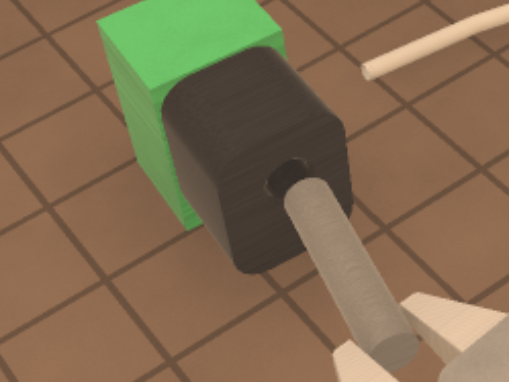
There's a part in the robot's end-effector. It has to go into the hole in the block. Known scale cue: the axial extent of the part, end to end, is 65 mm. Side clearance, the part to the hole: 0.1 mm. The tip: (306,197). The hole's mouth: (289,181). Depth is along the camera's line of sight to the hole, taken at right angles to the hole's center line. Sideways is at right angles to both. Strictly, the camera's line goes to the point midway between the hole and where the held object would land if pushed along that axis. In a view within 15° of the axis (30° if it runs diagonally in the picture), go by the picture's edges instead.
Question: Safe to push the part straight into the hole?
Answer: No. Swing the part's rear end 7° right and 7° away from the camera, pivoting on its tip. Move the part 0.9 mm left and 0.6 mm away from the camera. Then slide it straight in.

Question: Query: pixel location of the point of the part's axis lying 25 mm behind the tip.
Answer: (337,252)

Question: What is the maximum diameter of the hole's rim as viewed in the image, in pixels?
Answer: 49

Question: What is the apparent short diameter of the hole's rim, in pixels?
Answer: 31

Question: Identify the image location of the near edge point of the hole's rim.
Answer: (279,169)

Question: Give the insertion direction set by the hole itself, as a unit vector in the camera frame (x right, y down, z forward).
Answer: [-0.53, -0.59, 0.61]

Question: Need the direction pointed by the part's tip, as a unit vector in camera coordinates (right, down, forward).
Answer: [-0.37, -0.61, 0.70]

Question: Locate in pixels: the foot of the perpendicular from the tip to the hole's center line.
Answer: (305,200)

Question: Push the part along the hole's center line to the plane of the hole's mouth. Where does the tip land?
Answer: (291,178)
